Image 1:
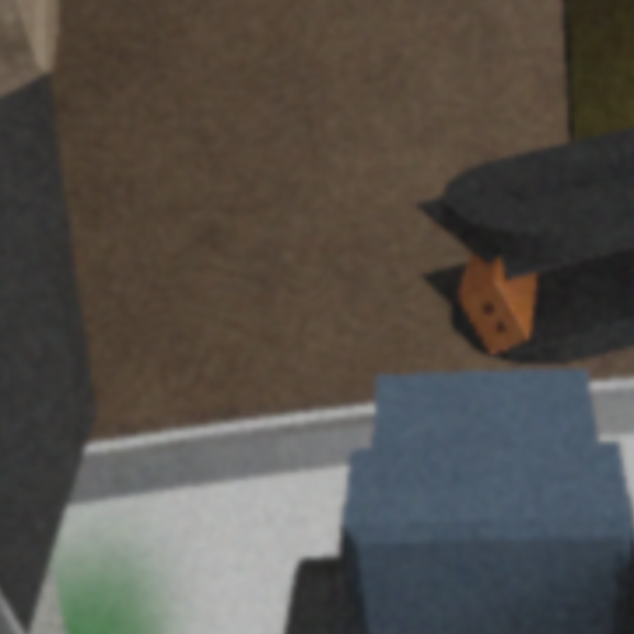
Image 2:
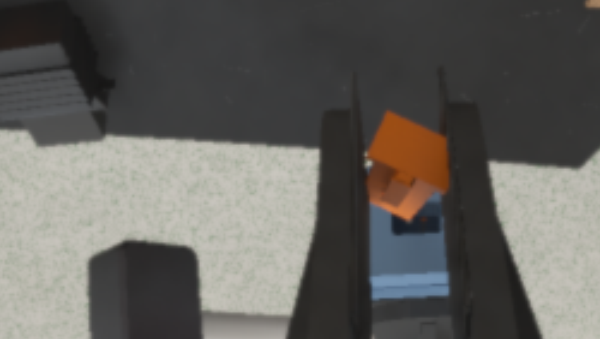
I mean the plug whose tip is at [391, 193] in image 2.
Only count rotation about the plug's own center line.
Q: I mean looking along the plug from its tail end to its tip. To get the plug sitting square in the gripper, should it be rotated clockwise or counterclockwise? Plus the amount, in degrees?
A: Counterclockwise, 27°
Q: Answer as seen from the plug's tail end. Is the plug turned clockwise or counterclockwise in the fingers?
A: Clockwise
